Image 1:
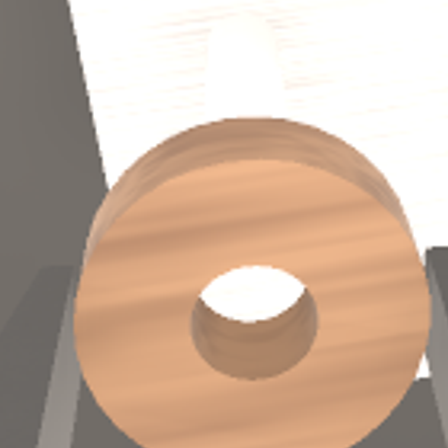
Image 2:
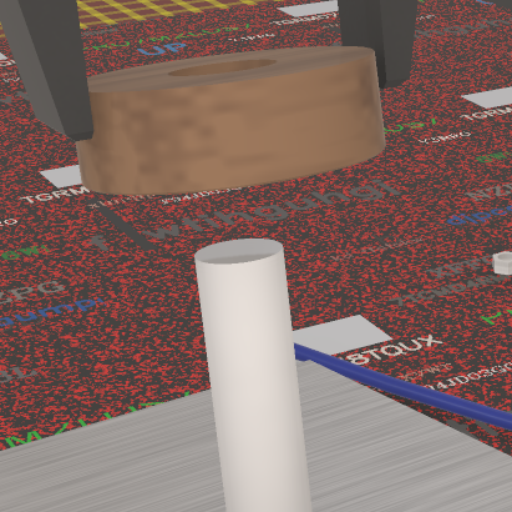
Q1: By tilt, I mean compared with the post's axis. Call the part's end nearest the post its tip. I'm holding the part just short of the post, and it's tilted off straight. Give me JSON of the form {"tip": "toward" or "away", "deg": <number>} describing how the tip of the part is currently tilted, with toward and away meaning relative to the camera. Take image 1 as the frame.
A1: {"tip": "away", "deg": 5}
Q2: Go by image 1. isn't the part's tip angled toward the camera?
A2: no
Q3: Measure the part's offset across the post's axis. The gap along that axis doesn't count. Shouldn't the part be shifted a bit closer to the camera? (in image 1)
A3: Yes
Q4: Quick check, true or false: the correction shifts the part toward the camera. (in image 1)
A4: True
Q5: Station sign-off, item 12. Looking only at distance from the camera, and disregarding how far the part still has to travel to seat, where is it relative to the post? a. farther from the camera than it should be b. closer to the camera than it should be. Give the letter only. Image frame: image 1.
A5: a
